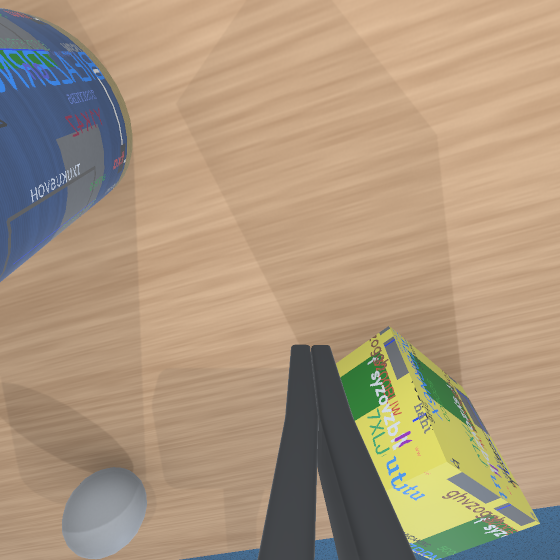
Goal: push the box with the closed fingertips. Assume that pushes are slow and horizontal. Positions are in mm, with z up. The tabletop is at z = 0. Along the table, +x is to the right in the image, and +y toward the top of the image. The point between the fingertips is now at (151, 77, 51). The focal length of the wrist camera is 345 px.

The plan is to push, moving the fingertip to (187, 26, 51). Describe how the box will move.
It slides along with almost no turn.

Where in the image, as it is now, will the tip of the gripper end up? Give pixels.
(407, 469)

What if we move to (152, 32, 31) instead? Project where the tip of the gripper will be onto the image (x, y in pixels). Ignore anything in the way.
(302, 409)

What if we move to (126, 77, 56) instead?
(211, 383)

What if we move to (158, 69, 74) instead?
(346, 469)

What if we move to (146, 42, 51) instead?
(290, 444)

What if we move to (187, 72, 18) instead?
(402, 306)

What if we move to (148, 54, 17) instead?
(292, 342)

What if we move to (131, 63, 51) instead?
(236, 401)

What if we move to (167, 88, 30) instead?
(359, 289)
